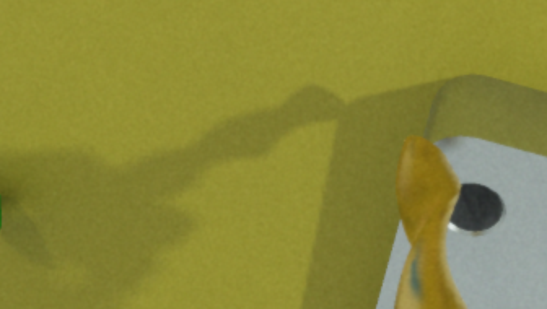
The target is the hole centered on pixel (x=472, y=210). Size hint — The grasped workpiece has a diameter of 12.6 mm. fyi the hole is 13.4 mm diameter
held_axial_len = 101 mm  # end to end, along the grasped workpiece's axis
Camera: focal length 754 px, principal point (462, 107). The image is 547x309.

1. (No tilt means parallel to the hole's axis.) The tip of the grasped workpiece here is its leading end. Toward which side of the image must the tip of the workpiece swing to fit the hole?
Right
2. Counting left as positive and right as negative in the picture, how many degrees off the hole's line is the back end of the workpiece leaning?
-10°
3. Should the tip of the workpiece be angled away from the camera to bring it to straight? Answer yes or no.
yes
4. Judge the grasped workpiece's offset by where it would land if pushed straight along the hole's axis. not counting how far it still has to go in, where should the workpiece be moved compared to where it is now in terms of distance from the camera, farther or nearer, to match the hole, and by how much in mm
farther, 17 mm
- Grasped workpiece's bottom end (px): (427, 154)
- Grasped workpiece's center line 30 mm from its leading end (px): (431, 272)
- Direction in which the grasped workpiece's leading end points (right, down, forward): [-0.06, -0.62, 0.78]
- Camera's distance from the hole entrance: 16.7 cm
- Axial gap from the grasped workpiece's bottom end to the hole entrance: 6 mm
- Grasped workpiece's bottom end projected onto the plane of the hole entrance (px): (431, 138)
